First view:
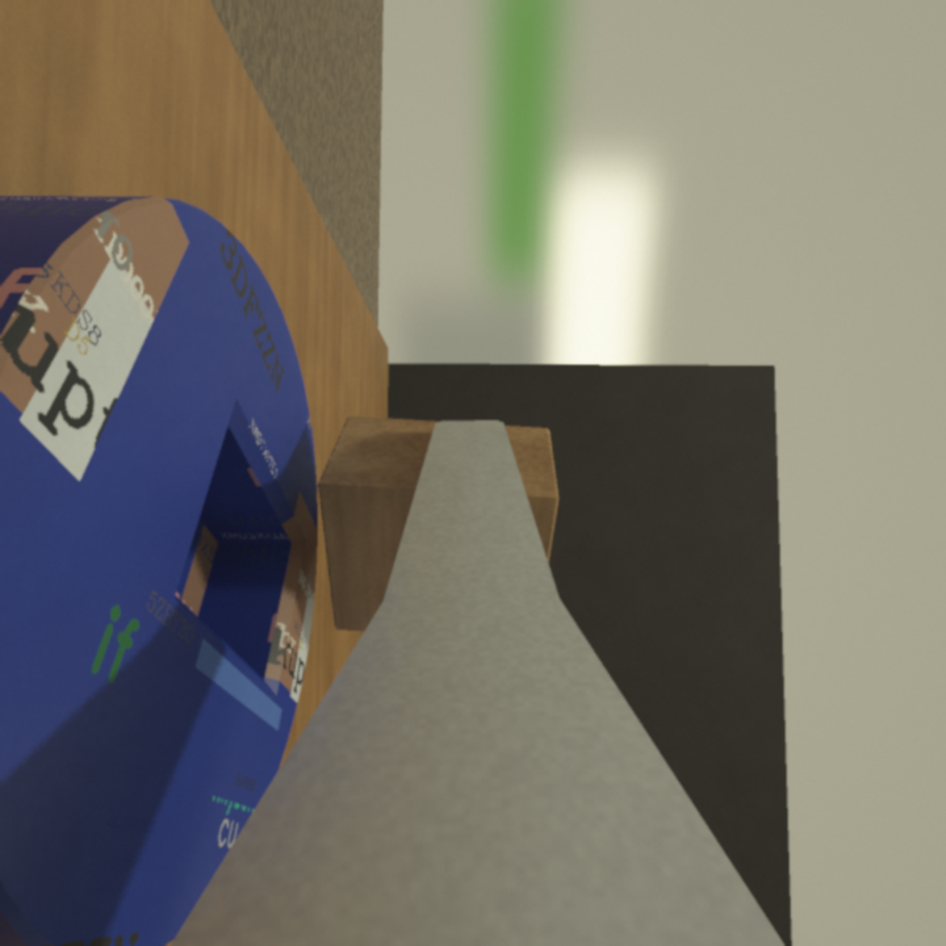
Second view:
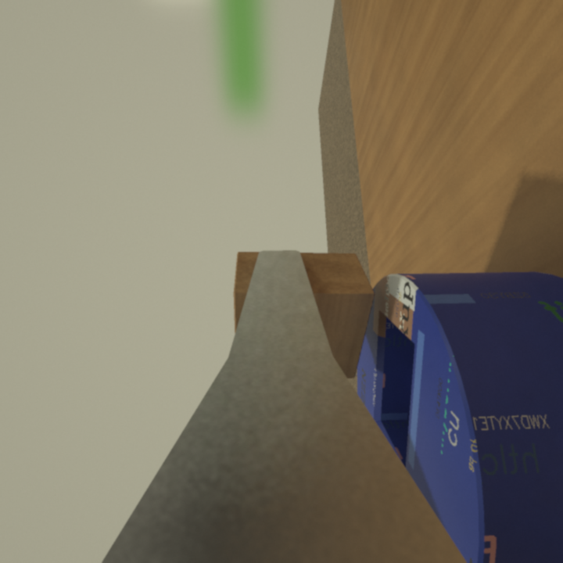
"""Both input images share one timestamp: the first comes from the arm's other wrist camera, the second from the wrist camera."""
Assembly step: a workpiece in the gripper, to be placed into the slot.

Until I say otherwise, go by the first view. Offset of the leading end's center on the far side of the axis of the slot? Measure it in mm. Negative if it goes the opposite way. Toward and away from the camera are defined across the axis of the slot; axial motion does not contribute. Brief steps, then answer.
The first view: leading end at (340, 522), slot at (258, 560)
The second view: leading end at (355, 315), slot at (390, 389)
Let g be the gap along the axis, d the offset away from the first view's camera, and s the offset downward in the first view
s ≈ -6.8 mm
In the first view it looks 15.4 mm out along the axis: 0.94 g + 0.34 d + 0.01 s = 15.4
In the second view it looks -25.0 mm across the axis (down is positive): -1.0 d + 0.02 s = -25.0
Solving: g = 7.5 mm, d = 24.9 mm
Final answer: 24.9

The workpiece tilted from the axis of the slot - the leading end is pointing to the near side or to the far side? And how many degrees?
0°

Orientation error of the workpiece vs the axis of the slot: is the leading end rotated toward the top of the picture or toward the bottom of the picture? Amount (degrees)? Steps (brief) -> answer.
Leading end at (340, 522)
30 mm back along its center line: (488, 531)
If it were straight, that would be at (488, 523)
The difference has a component of 8.2 px toward the bottom of the picture
At about 4.92 px/mm, that's 8.2 / 4.92 = 1.7 mm
Its tail end leans asin(1.7 / 30) = 3° that way, so its leading end points toward the top of the picture
Final answer: 3° up

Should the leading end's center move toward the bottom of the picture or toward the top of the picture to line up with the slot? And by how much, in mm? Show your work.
Leading end at (340, 522), slot at (258, 560)
Gap along the axis ≈ 7.4 mm
Pushed straight in, it lands at (304, 522)
Its miss has a component of 37.7 px toward the top of the picture
Scale that way ≈ 5.53 px/mm
Offset = 37.7 / 5.53 = 6.8 mm
Final answer: 6.8 mm down

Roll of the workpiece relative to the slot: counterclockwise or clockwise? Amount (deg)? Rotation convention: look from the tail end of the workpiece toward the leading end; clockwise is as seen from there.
22° clockwise

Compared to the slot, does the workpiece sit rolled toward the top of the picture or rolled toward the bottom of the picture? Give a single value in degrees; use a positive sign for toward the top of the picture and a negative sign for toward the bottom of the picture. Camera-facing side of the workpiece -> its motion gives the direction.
22
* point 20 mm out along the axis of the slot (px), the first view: (383, 561)
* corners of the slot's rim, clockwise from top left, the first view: (237, 417), (301, 543), (275, 680), (186, 589)
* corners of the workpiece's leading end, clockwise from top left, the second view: (356, 255), (374, 294), (355, 376), (341, 331)
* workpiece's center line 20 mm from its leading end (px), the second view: (298, 315)
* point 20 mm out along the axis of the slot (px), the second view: (326, 391)
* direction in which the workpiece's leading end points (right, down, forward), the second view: [1.00, 0.01, 0.09]
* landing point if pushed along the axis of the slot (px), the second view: (376, 315)

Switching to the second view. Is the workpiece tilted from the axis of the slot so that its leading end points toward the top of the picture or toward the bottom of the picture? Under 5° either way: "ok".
ok
